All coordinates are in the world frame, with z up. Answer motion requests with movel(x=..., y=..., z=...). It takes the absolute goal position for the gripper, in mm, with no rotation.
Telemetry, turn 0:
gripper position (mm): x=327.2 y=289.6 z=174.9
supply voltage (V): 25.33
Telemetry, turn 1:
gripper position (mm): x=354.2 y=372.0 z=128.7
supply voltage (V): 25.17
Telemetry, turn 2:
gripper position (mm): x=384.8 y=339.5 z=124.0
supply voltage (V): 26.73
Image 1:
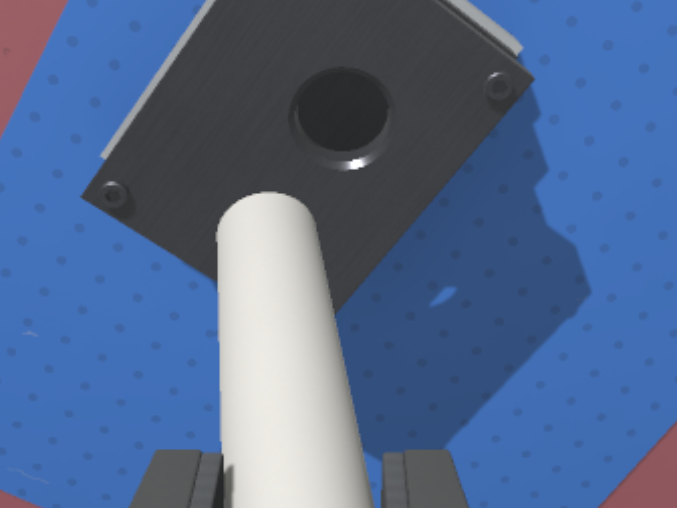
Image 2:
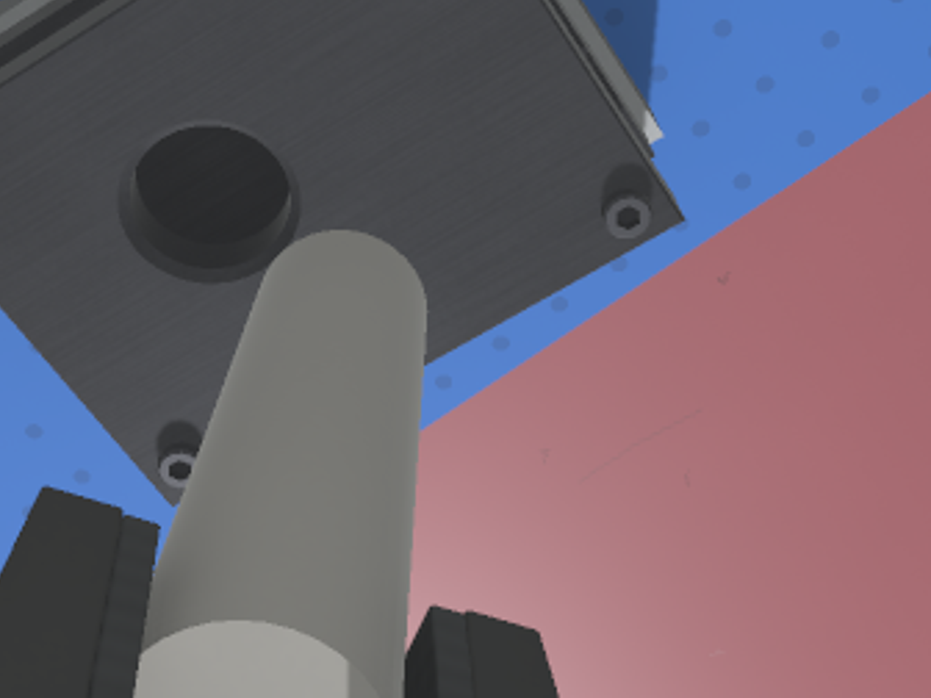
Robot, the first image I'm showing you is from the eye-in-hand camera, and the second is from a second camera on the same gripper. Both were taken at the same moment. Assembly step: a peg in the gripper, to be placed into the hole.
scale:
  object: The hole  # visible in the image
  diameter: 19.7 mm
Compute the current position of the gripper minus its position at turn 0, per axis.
x=57.6 y=49.9 z=-50.9
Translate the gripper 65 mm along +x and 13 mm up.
movel(x=449.8, y=339.5, z=137.0)
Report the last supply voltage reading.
26.73 V
